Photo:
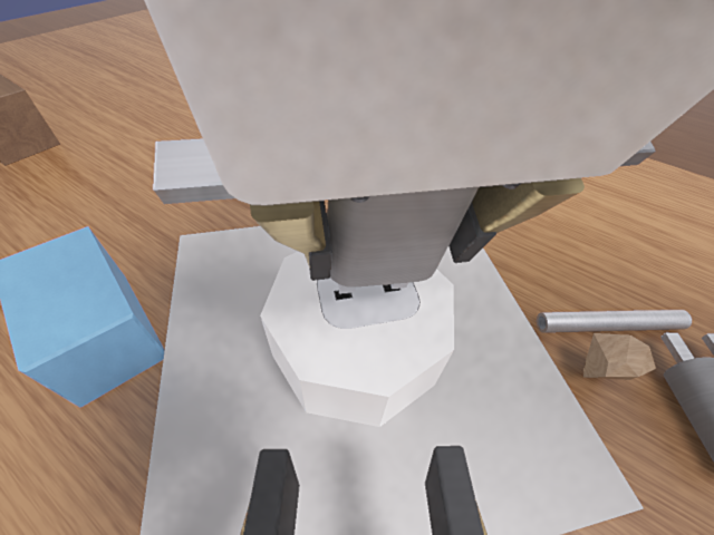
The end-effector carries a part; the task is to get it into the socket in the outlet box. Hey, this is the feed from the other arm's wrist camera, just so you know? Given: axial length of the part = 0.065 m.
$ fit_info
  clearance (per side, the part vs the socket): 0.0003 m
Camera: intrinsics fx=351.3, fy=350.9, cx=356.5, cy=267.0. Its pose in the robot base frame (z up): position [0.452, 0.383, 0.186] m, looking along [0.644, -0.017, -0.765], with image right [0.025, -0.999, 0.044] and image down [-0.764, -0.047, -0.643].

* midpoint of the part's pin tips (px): (372, 287)
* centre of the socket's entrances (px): (367, 290)
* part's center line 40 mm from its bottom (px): (392, 218)
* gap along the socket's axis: 9.6 mm
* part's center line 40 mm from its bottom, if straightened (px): (382, 213)
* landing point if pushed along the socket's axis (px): (370, 300)
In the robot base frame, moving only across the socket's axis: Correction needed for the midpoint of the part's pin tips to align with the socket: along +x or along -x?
+x
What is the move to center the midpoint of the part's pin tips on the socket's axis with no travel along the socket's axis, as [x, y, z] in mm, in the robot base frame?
[5.3, 1.4, 0.0]
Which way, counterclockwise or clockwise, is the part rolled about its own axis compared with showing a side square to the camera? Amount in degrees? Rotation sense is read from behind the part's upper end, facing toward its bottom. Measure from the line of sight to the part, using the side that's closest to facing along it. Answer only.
counterclockwise, 25°
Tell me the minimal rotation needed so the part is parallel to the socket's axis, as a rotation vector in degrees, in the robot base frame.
[-5, 3, 0]
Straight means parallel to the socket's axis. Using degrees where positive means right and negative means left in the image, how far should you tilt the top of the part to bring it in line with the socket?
-5°
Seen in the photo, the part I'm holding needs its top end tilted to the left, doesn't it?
Yes
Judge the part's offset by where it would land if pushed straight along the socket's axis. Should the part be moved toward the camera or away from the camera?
away from the camera
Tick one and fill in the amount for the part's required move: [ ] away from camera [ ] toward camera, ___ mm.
Away from camera, 5.1 mm
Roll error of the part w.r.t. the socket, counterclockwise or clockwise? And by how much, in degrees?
clockwise, 2°
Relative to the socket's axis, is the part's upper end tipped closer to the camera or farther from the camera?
closer
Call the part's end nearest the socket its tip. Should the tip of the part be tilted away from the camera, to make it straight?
No
